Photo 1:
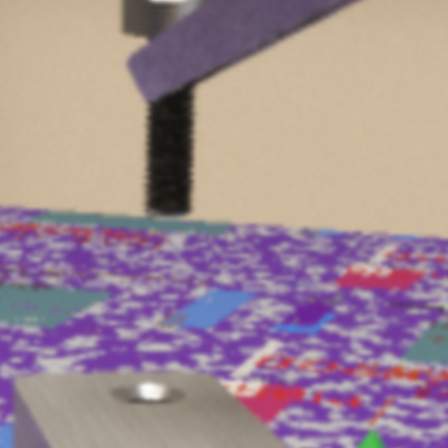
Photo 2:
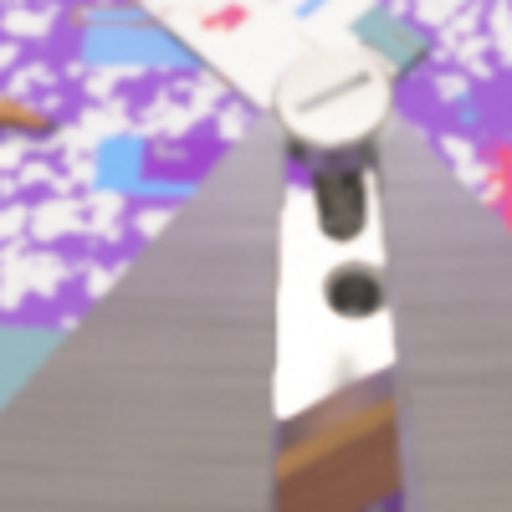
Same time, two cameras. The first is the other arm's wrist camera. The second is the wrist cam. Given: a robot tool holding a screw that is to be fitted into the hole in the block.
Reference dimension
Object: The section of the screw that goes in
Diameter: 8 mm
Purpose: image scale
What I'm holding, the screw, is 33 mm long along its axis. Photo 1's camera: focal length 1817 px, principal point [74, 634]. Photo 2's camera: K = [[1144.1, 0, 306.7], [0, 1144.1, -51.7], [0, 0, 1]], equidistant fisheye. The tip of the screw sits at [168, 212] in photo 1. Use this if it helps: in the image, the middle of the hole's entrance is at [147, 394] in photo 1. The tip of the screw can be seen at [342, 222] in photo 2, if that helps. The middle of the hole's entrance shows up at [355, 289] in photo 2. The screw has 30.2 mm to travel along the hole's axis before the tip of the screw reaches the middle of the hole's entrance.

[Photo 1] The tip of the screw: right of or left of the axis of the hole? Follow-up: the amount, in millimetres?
2.3 mm right
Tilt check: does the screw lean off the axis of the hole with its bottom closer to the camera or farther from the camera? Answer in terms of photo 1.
Farther
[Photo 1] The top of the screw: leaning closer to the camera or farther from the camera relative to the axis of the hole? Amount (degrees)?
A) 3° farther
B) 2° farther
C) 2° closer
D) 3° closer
D
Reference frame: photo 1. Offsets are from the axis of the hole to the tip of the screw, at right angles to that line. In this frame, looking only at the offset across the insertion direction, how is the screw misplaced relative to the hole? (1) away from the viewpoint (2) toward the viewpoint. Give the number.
2
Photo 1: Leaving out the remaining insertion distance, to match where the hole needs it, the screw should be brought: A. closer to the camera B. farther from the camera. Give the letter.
B
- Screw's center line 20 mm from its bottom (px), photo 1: [171, 80]
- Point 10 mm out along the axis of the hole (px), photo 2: [357, 263]
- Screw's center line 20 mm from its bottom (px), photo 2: [336, 151]
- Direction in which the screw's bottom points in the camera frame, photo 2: [0.06, 0.67, 0.74]
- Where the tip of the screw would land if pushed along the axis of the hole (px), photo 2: [337, 307]
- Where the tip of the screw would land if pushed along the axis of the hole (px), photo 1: [161, 400]
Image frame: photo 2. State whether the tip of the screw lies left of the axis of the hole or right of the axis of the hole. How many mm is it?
2.8 mm left
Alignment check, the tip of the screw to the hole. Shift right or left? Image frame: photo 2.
Right
